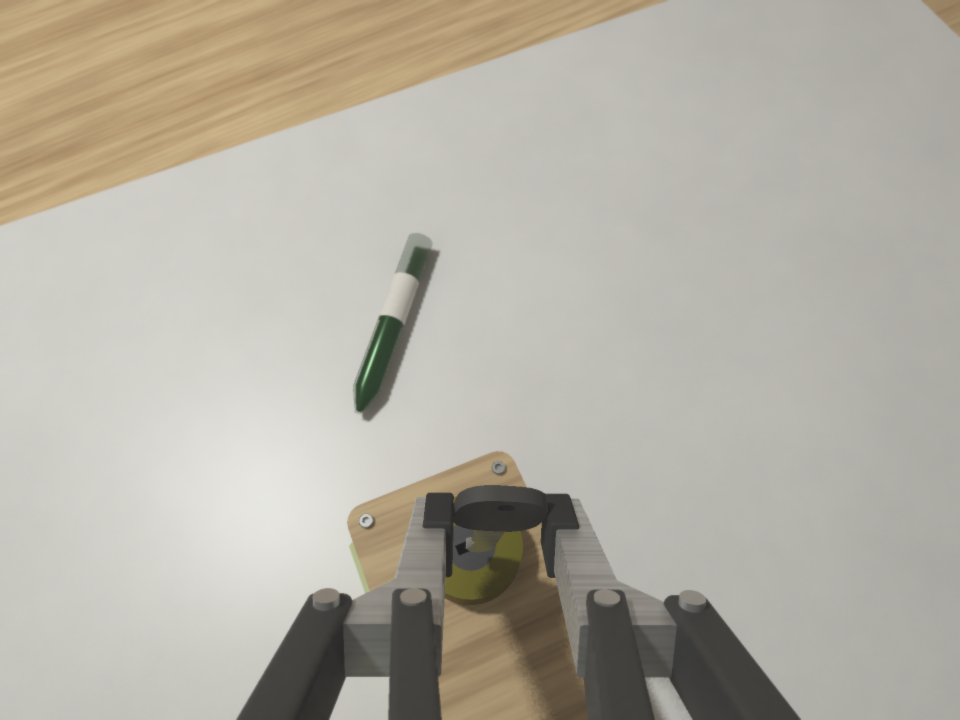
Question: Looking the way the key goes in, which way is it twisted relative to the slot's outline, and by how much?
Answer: Clockwise, 23°
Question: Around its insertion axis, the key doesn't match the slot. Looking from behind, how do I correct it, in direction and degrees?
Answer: Counter-clockwise by 23°
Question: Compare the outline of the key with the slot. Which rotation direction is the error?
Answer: Clockwise
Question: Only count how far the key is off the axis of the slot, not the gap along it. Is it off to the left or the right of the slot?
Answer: right
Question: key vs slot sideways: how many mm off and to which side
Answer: 1 mm, right
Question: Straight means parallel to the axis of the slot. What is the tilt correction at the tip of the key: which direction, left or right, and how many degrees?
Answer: Right, 9°
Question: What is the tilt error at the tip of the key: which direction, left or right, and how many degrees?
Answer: Left, 9°
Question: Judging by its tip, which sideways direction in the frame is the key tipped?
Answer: Left
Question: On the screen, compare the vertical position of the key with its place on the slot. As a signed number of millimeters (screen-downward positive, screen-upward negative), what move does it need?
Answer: -2 mm
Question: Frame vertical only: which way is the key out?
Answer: Toward the bottom
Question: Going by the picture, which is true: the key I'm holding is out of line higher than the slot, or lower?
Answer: lower
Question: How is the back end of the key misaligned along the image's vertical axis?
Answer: Tilted up
